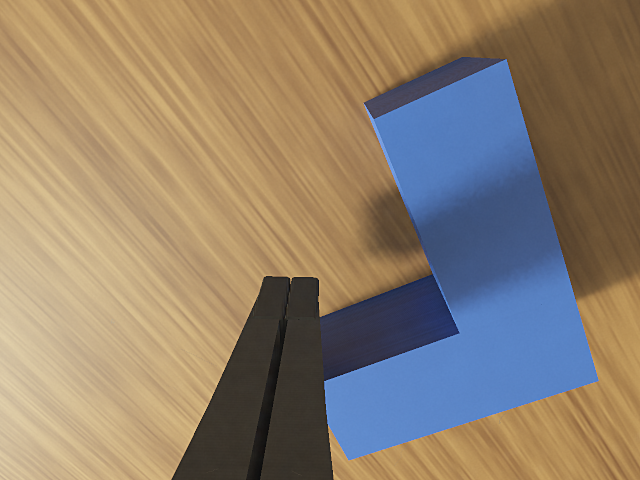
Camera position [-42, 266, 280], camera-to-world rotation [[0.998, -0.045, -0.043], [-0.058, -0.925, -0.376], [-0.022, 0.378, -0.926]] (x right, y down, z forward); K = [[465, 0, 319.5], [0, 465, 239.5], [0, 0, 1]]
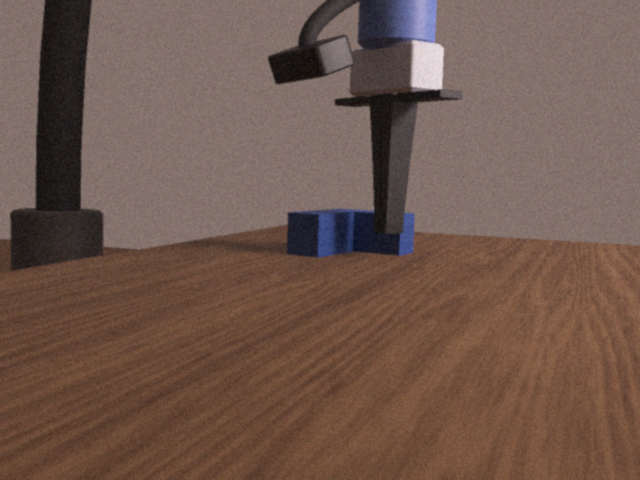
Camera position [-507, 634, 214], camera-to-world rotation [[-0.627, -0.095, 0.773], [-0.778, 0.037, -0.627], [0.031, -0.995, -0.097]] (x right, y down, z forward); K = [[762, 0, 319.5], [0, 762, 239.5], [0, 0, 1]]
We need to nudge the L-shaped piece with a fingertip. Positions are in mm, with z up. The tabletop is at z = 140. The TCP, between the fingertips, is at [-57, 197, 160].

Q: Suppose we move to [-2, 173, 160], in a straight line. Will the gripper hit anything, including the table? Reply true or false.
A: true

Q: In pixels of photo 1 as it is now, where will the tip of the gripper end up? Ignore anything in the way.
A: [475, 366]

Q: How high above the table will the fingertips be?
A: 20 mm

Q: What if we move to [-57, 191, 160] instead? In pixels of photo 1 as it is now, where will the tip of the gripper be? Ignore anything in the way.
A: [292, 322]
